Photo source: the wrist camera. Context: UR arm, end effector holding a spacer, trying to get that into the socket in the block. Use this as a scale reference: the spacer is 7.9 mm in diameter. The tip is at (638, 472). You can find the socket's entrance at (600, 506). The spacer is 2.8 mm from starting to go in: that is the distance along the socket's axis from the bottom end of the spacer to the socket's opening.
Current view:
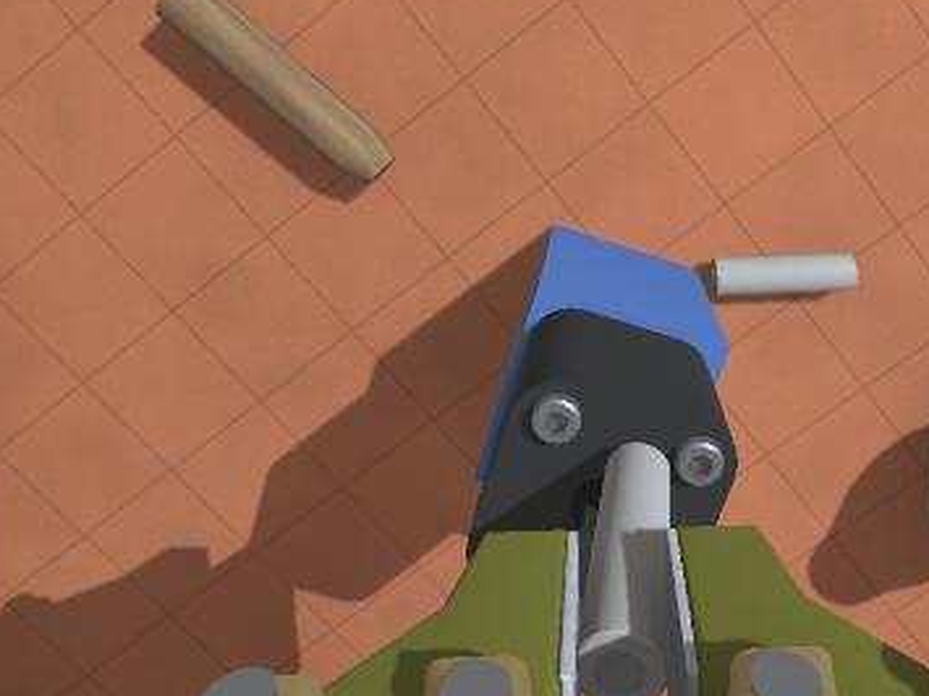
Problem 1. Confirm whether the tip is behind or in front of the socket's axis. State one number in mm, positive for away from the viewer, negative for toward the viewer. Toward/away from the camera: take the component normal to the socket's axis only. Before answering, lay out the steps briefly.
Tip at (638, 472), socket at (600, 506)
Gap along the axis ≈ 2.8 mm
Pushed straight in, it lands at (636, 459)
Its miss has a component of 45.7 px toward the viewer
Scale that way ≈ 7.07 px/mm
Offset = 45.7 / 7.07 = 6.5 mm
Answer: -6.5
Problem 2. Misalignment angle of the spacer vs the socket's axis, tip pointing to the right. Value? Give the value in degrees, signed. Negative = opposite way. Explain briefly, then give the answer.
Tip at (638, 472)
20 mm back along its center line: (626, 594)
If it were straight, that would be at (650, 599)
The difference has a component of 22.9 px to the left
At about 10.61 px/mm, that's 22.9 / 10.61 = 2.2 mm
Its tail end leans asin(2.2 / 20) = 6° that way, so its tip points to the right
Answer: 6
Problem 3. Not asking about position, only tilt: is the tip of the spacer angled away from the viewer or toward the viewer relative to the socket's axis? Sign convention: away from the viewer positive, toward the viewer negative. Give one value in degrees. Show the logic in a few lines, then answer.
If it were straight, the spacer would be seen about 34° from end-on
It's seen about 32° from end-on
Its tail end leans 34 - 32 = 2° toward the viewer, so its tip points away from the viewer
Answer: 2
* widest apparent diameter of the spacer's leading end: 65 px
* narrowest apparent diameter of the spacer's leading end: 58 px
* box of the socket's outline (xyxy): [568, 478, 632, 534]
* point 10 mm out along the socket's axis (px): (600, 563)
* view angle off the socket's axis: 36°
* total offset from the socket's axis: 8.1 mm
